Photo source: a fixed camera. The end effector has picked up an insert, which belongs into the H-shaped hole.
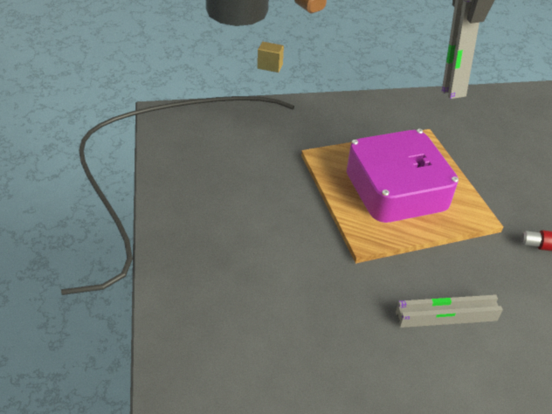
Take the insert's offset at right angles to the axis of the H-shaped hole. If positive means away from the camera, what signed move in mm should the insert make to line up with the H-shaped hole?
-6.2 mm

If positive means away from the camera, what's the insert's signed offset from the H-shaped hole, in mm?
+6.2 mm

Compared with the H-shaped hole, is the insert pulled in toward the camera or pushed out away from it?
Pushed out

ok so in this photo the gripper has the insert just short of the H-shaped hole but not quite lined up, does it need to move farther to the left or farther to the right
farther to the left

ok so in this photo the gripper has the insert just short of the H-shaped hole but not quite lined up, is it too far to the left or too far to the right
too far to the right

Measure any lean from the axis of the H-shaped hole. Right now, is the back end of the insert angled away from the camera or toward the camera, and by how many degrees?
Away from the camera, 8 degrees

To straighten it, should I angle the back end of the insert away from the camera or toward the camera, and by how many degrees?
Toward the camera, 8 degrees

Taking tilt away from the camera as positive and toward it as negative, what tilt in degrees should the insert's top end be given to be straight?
-8°

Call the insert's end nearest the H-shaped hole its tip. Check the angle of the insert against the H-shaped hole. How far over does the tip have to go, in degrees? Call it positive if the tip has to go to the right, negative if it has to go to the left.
-6°

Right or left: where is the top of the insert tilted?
left
